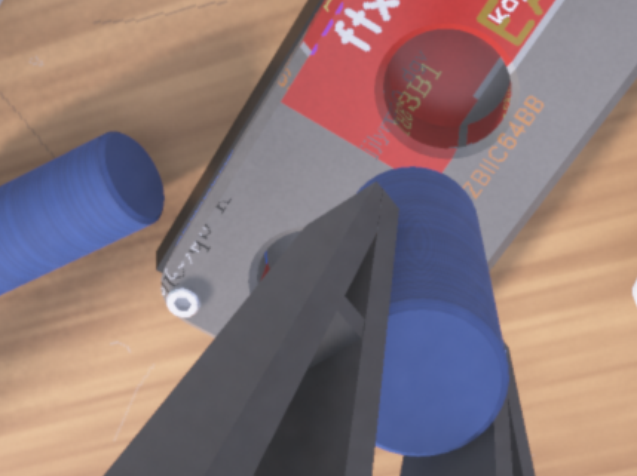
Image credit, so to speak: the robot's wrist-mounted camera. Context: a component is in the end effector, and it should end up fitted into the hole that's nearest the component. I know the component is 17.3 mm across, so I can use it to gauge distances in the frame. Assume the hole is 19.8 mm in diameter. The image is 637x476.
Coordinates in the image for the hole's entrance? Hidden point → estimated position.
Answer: [446, 93]
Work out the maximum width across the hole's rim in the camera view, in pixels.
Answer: 129 px
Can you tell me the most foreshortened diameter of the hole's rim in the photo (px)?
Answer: 119 px
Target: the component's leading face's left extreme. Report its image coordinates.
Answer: [350, 221]
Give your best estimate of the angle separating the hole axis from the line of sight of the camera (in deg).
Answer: 22 deg
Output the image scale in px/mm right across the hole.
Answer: 6.5
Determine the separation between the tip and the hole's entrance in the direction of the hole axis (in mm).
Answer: 37.7 mm
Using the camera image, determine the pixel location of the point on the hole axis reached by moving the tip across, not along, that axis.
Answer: [432, 203]
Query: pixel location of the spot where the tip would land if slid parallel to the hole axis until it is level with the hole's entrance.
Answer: [428, 114]
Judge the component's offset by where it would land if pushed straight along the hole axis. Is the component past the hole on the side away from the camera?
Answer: Yes
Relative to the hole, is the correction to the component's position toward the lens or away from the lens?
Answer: Toward the lens
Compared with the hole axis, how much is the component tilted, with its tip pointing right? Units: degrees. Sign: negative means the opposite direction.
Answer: -5
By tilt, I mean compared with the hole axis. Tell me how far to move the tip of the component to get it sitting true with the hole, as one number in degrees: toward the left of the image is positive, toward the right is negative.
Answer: -5°
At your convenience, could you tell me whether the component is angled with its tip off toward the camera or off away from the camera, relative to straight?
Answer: Away
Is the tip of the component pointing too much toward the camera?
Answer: No
